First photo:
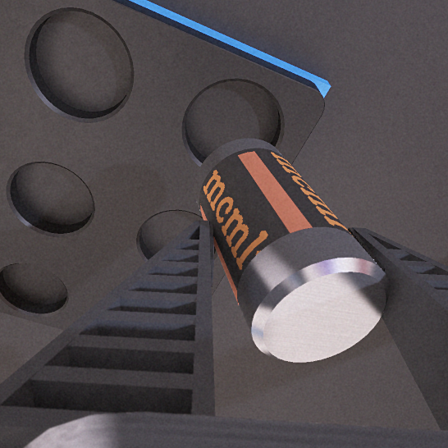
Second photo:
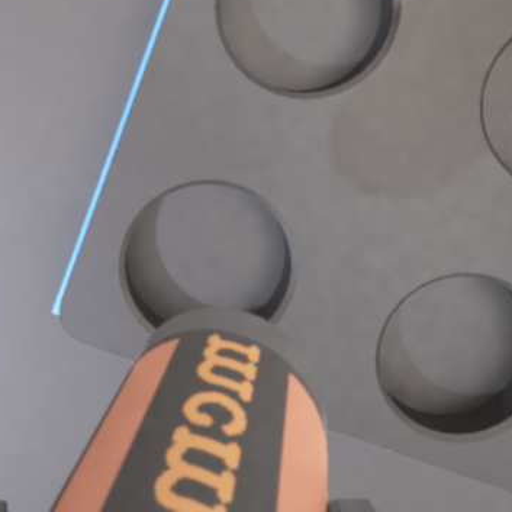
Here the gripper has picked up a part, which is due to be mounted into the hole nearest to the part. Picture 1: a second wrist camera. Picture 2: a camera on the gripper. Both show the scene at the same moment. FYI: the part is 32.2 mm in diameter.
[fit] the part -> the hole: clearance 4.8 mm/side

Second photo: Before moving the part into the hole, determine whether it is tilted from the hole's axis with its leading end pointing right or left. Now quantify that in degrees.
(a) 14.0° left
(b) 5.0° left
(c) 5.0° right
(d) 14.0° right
d
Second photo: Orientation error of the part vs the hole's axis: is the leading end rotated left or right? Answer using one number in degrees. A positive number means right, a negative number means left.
14.0
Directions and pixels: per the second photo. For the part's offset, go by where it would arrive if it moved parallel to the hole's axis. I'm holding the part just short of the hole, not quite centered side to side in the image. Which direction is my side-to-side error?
Leftward.
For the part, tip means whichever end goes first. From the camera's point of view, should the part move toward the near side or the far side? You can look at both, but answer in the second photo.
Toward the near side.
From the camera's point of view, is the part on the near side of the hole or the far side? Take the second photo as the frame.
The far side.
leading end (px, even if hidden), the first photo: (239, 180)
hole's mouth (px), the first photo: (232, 131)
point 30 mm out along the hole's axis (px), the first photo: (235, 162)
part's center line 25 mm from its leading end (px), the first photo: (263, 221)
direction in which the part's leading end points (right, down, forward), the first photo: [-0.19, -0.60, 0.78]
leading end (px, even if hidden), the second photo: (227, 394)
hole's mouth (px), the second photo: (208, 268)
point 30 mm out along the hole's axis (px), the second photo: (218, 323)
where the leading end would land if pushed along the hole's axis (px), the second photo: (207, 280)
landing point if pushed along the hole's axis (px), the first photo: (233, 124)
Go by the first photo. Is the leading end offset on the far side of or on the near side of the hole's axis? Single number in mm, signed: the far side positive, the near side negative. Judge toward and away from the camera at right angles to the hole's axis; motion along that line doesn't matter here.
-3.0
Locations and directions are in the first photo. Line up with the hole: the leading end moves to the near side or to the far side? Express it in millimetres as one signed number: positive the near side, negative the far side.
-3.0
